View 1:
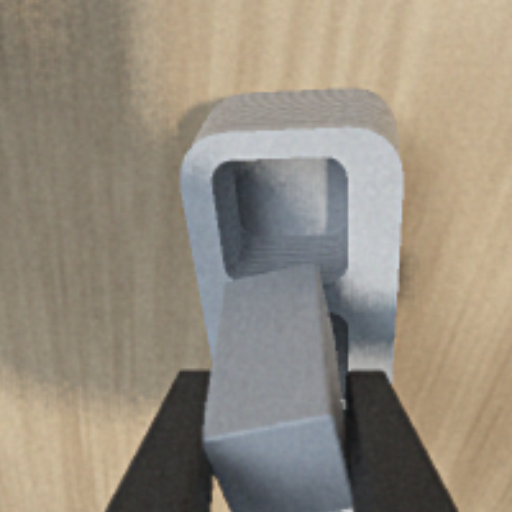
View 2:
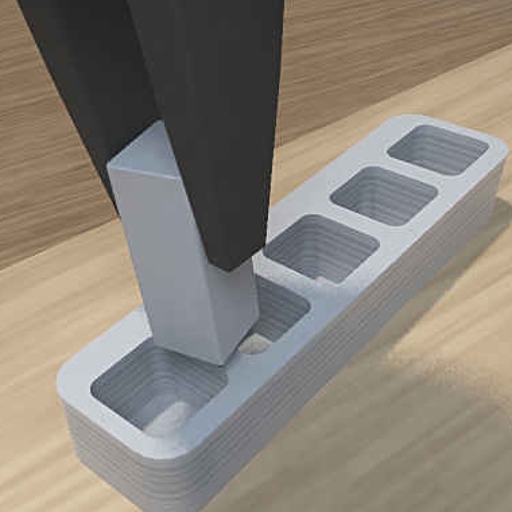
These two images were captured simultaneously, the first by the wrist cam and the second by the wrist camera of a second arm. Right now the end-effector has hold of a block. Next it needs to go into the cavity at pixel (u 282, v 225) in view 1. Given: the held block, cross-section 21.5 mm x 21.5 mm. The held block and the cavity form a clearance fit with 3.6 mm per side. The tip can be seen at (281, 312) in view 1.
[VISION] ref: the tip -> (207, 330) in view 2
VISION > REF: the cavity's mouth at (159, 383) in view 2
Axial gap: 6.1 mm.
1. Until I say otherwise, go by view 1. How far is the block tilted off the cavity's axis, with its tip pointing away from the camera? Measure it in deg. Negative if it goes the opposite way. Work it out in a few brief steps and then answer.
If it were straight, the block would be seen about 33° from end-on
It's seen about 29° from end-on
Its rear end leans 33 - 29 = 4° toward the camera, so its tip points away from the camera
Answer: 4
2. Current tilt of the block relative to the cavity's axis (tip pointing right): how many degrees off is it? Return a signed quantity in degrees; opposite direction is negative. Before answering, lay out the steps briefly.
Tip at (281, 312)
50 mm back along its center line: (281, 458)
If it were straight, that would be at (253, 469)
The difference has a component of 24.4 px right
At about 5.81 px/mm, that's 24.4 / 5.81 = 4.2 mm
Its rear end leans asin(4.2 / 50) = 5° that way, so its tip points left
Answer: -5
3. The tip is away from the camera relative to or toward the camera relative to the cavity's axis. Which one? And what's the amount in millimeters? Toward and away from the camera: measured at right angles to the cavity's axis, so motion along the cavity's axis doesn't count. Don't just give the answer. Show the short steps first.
View 1: tip at (281, 312), cavity at (282, 225)
View 2: tip at (207, 330), cavity at (159, 383)
Let g be the gap along the axis, d the offset away from view 1's camera, and s the offset to the right in view 1
s ≈ 3.5 mm
In view 1 it looks 19.0 mm out along the axis: 0.43 g + 0.9 d - 0.03 s = 19.0
In view 2 it looks 12.5 mm out along the axis: 0.68 g + 0.33 d + 0.66 s = 12.5
Solving: g = 6.1 mm, d = 18.3 mm
Answer: Away, 18.3 mm
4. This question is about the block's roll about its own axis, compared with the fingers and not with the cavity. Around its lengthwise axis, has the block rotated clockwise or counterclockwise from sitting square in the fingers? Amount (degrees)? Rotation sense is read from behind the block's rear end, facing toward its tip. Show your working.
Across its tip, its midline runs from (238, 322) to (324, 303)
Square in the fingers, that would run from (236, 312) to (325, 312)
So it's rolled about 14° counterclockwise
Answer: Counterclockwise, 14°
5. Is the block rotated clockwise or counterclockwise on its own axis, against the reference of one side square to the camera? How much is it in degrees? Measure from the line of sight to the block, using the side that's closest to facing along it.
Counterclockwise, 14°
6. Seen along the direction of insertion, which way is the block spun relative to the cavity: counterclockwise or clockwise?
It's spun counterclockwise.
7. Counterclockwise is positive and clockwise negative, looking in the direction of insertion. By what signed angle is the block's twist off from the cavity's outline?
+10°
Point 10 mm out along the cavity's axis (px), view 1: (277, 246)
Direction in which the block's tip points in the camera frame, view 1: [-0.01, -0.63, 0.78]
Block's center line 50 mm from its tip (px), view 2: (174, 164)
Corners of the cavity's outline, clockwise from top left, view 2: (82, 389), (157, 330), (236, 377), (161, 445)
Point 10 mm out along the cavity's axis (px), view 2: (155, 356)
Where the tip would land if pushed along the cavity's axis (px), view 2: (208, 346)
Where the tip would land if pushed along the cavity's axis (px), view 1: (283, 298)
